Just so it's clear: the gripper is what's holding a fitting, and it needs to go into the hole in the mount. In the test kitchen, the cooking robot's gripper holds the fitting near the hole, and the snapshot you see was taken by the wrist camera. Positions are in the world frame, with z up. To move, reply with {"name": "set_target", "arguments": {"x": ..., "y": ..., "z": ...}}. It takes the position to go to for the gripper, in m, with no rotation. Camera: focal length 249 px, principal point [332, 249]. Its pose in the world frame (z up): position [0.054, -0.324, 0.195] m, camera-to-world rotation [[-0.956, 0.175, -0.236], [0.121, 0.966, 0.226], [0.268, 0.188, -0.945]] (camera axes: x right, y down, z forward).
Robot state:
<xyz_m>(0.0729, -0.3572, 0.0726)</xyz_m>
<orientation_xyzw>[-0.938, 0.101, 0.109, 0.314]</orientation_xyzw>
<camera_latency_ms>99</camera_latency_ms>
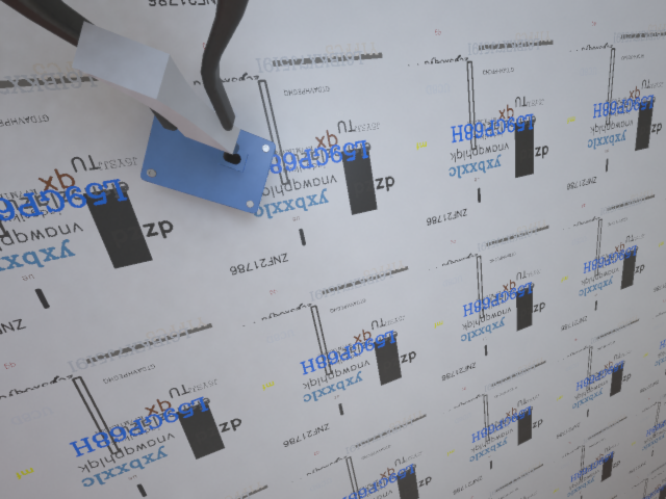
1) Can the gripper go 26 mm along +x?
{"name": "set_target", "arguments": {"x": 0.0989, "y": -0.3572, "z": 0.0726}}
